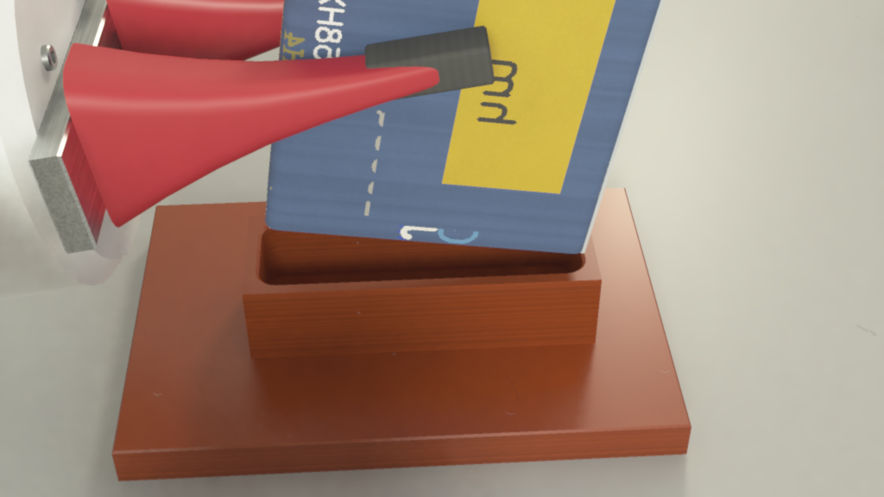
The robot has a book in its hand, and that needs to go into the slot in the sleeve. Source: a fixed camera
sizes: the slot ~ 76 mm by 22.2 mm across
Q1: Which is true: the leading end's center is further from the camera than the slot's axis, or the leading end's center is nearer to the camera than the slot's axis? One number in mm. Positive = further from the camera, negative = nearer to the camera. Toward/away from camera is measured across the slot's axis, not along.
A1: -3.1

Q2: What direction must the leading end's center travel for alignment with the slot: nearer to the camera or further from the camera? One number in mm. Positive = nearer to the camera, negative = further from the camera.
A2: -3.1

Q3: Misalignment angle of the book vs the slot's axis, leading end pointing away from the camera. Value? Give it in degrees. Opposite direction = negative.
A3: 2.5

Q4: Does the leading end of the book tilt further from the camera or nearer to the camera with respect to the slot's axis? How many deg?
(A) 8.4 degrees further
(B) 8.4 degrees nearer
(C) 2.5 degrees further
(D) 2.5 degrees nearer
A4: C

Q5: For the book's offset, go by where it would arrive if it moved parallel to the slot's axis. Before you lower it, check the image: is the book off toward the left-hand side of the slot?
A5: No

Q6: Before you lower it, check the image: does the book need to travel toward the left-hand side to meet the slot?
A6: Yes

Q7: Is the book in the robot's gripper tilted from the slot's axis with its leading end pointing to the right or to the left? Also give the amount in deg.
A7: 9.1 degrees left

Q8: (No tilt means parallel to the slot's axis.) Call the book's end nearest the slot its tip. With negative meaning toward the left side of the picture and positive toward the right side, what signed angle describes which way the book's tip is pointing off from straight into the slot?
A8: -9.1°

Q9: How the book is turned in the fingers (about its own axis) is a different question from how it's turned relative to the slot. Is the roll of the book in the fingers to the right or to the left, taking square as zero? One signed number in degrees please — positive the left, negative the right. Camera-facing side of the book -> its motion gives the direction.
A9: -0.8

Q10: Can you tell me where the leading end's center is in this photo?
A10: [425, 215]

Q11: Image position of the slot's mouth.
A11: [420, 246]

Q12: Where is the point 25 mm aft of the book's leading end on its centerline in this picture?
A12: [442, 129]

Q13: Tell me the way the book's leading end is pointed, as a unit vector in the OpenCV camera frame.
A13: [-0.16, 0.73, 0.66]

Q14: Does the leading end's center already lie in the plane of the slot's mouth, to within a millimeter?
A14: No

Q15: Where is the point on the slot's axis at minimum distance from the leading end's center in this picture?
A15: [419, 207]

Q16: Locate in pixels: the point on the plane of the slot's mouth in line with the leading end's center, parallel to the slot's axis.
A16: [426, 254]
